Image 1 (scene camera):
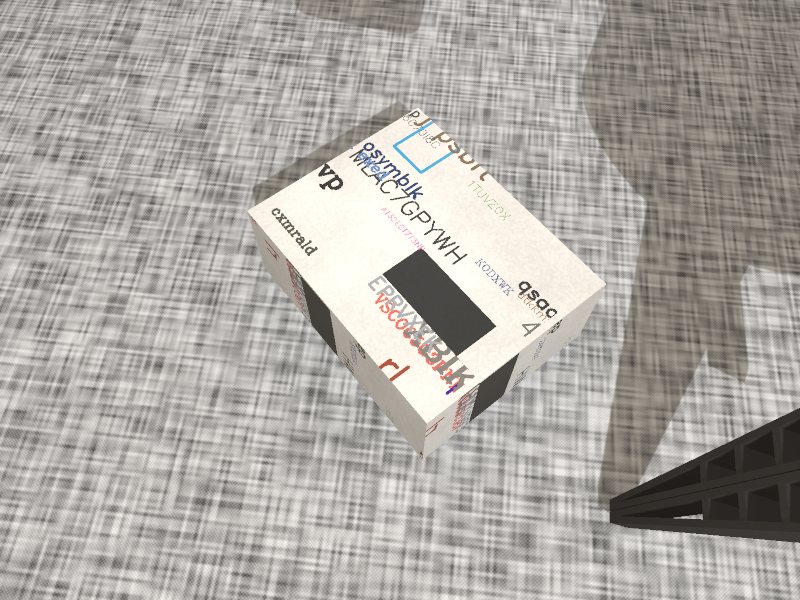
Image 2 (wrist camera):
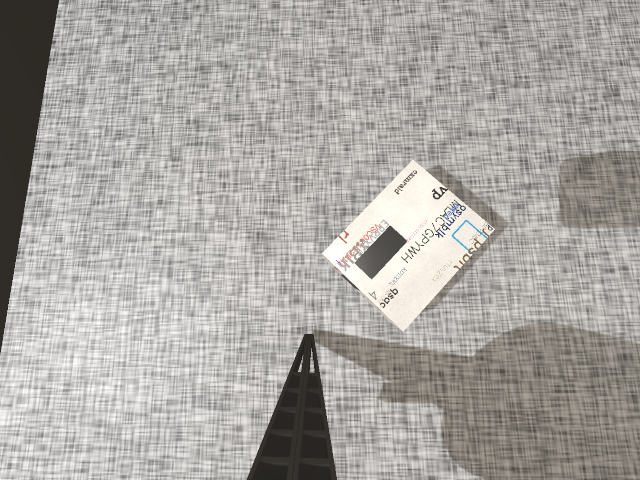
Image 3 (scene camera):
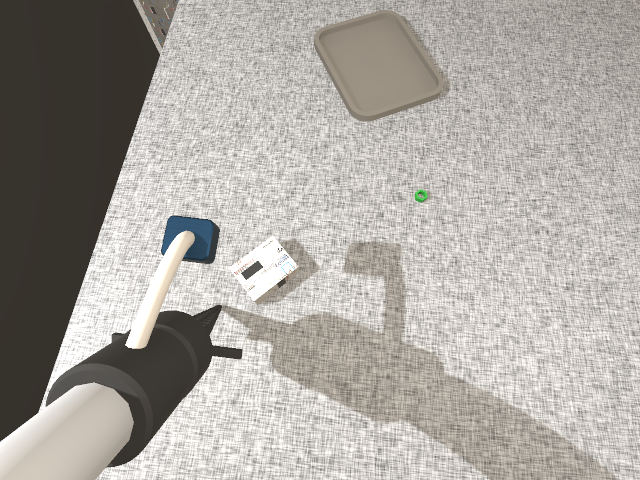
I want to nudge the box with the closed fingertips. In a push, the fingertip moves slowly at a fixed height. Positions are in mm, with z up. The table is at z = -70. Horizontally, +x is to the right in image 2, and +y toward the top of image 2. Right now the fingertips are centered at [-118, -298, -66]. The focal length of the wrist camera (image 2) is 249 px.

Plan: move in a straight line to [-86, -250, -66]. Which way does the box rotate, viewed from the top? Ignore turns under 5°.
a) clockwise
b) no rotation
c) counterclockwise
a
